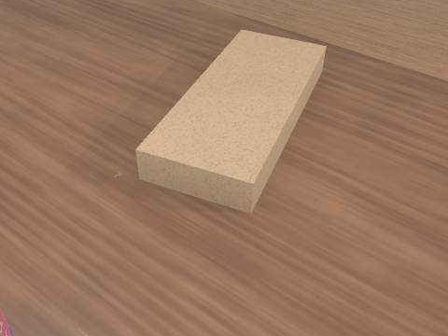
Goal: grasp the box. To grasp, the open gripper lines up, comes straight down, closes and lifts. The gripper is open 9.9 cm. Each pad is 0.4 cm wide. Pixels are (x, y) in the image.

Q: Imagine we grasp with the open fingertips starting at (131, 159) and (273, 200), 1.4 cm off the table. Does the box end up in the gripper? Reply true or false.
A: true
